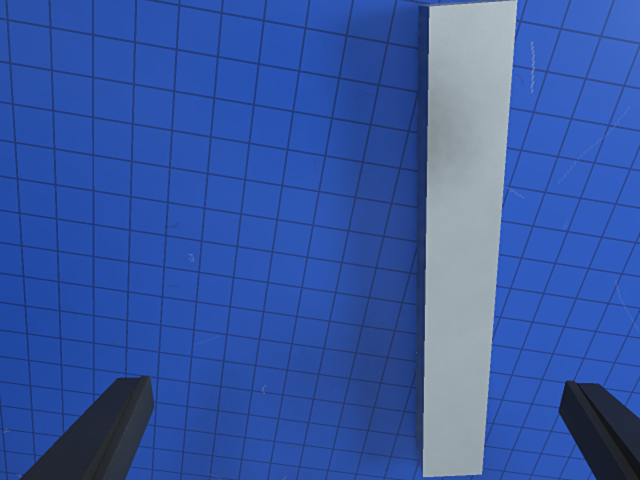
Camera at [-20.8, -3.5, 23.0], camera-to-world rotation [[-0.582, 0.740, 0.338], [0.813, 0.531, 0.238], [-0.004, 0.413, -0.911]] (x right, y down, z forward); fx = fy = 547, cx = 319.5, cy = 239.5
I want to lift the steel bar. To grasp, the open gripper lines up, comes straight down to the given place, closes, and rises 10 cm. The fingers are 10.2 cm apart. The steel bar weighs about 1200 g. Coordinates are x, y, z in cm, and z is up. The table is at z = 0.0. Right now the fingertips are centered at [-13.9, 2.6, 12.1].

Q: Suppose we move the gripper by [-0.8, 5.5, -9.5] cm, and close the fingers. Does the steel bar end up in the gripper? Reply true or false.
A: false
